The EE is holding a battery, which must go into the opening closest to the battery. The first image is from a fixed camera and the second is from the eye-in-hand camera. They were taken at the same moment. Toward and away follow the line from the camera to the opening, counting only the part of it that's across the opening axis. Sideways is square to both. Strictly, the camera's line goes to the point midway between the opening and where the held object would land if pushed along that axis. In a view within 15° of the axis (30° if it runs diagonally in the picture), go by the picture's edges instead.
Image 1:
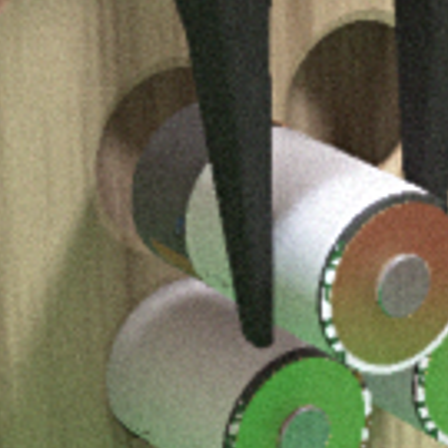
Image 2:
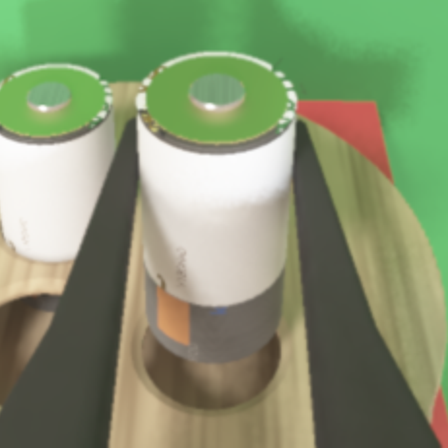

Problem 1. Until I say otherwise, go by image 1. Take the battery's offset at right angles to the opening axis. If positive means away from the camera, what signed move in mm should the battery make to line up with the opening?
-1 mm
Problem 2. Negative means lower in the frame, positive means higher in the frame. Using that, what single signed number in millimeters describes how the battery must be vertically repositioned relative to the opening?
+2 mm
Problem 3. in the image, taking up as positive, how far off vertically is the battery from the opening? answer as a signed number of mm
-2 mm
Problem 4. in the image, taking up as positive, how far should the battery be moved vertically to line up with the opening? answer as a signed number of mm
+2 mm
